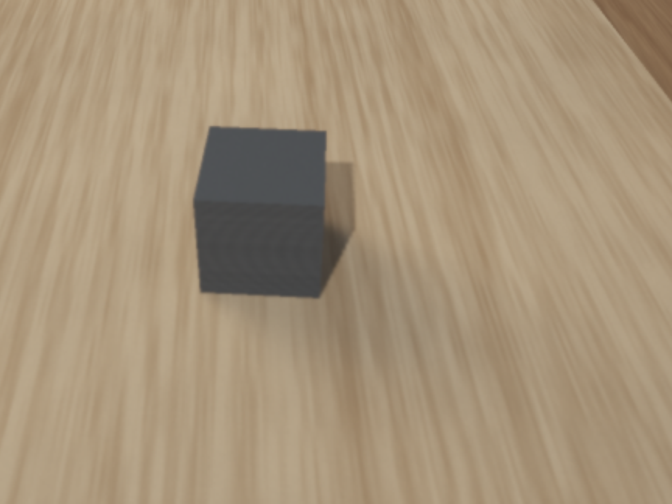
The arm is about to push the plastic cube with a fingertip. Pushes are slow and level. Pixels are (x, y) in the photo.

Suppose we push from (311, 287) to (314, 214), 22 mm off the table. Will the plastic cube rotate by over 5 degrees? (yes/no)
yes
